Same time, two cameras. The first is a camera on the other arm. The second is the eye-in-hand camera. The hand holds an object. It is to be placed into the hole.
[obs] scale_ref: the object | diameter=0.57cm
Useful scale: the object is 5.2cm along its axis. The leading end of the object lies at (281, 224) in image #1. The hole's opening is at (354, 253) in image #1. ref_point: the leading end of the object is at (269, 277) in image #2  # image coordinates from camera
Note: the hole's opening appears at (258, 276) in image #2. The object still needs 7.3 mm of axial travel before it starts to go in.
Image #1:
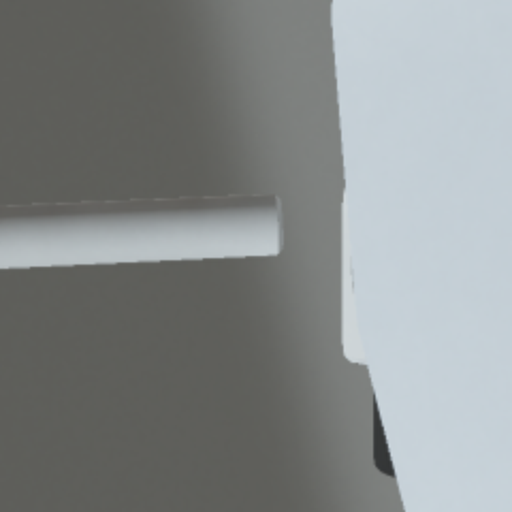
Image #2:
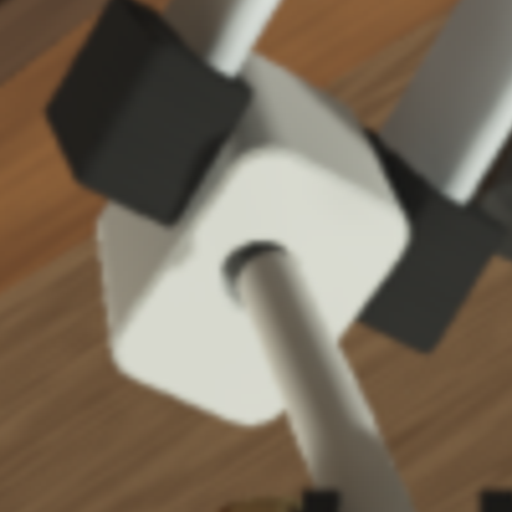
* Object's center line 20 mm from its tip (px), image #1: (64, 234)
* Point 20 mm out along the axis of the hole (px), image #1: (147, 252)
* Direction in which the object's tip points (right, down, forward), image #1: [0.99, -0.06, 0.12]
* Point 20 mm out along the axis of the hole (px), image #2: (295, 403)
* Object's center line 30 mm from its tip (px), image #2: (362, 494)
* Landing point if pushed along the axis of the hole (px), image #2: (257, 236)
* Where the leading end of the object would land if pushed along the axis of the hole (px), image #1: (358, 224)

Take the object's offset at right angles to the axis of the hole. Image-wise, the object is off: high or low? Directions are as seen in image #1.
High

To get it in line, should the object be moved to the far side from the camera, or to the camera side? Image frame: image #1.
To the far side from the camera, 3.2 mm.
